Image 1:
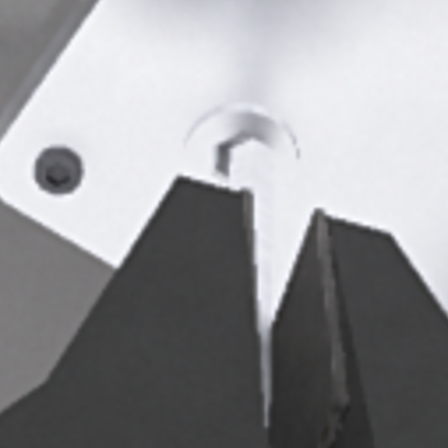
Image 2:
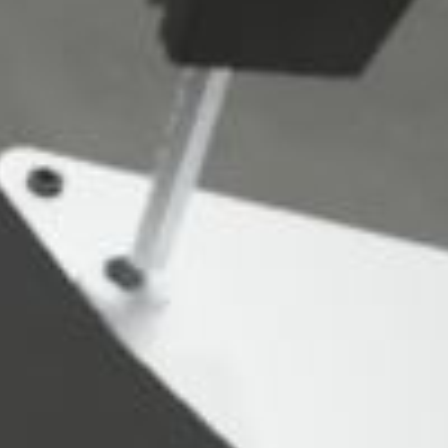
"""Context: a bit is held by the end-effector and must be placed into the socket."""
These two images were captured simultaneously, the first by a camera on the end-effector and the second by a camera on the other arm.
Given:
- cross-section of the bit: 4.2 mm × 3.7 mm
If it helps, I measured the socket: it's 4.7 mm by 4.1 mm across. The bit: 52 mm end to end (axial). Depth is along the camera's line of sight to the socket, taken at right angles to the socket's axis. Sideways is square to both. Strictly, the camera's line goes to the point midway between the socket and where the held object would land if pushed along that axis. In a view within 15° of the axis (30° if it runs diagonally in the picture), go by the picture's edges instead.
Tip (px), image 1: (252, 160)
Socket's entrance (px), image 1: (240, 162)
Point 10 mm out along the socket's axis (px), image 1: (240, 217)
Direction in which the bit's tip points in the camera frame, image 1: [0.05, -0.43, 0.90]
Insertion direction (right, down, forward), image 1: [0.02, -0.48, 0.88]
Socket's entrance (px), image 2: (126, 272)
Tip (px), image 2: (147, 260)
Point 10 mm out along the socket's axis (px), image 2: (146, 201)
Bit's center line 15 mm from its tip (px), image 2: (184, 147)
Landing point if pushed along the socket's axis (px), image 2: (142, 277)
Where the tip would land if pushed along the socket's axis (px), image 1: (252, 147)

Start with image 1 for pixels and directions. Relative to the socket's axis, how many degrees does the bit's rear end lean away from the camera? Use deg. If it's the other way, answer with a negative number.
-3

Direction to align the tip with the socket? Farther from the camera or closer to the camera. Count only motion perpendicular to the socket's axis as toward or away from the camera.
Farther

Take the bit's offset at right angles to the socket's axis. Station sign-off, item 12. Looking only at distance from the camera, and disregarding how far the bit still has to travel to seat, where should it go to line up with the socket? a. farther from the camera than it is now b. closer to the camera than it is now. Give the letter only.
a

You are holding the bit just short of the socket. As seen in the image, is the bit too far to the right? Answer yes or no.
Yes

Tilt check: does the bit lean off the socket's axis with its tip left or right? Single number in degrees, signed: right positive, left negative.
1
